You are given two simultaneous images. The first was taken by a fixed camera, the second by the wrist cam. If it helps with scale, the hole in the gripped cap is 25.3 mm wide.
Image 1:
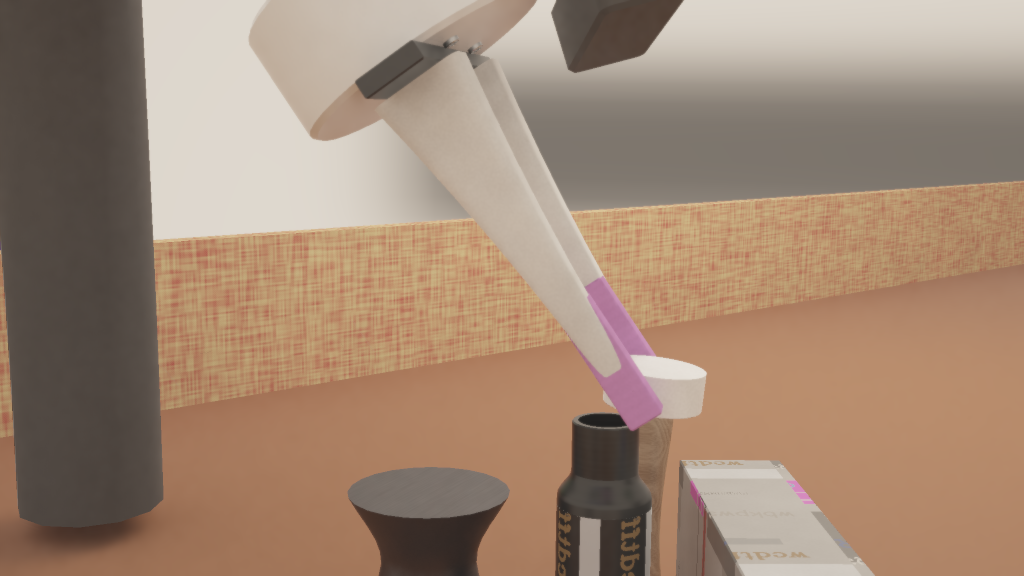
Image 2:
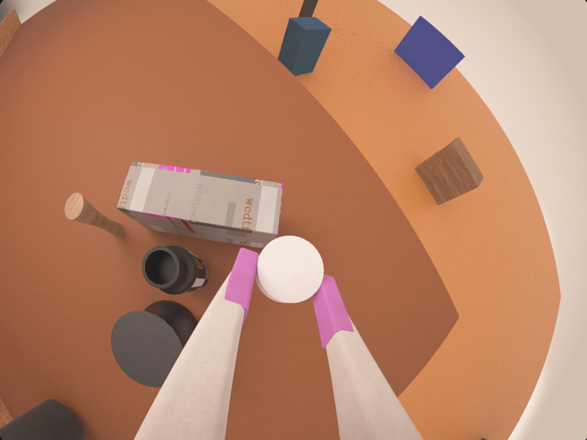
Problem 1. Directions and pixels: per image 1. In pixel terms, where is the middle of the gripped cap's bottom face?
(651, 405)
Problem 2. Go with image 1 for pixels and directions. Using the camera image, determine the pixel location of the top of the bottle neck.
(605, 420)
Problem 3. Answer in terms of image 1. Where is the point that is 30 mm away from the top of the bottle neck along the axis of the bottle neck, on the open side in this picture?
(607, 339)
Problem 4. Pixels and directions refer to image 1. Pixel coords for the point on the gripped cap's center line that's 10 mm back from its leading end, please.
(655, 373)
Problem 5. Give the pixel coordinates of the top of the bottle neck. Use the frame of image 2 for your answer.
(160, 267)
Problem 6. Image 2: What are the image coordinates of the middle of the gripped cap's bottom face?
(285, 272)
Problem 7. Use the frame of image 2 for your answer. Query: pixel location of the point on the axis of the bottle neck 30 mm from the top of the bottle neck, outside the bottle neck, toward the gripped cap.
(140, 262)
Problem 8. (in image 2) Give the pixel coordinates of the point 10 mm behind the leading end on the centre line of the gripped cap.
(290, 269)
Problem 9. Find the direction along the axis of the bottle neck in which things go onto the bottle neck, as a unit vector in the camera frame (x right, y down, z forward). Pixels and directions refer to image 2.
[-0.25, 0.26, 0.93]
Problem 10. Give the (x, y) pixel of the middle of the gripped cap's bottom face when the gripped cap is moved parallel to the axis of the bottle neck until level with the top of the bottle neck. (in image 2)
(277, 273)
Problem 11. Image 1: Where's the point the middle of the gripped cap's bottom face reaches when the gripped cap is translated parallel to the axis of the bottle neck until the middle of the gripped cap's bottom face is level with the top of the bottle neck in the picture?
(649, 478)
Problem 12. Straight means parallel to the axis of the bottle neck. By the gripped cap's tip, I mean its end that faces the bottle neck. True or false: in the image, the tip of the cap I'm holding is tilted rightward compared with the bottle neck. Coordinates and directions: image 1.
False
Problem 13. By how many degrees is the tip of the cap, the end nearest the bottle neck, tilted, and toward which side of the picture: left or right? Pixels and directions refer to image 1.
5° to the left
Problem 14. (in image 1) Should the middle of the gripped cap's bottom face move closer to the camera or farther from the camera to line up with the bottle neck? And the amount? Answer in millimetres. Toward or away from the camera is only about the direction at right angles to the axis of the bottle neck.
67.9 mm farther
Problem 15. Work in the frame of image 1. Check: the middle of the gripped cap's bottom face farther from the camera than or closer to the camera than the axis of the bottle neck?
Closer
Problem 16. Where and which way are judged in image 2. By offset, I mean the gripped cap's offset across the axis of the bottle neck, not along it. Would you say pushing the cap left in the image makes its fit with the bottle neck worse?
No
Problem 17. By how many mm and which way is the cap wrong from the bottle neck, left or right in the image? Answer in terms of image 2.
69.6 mm right
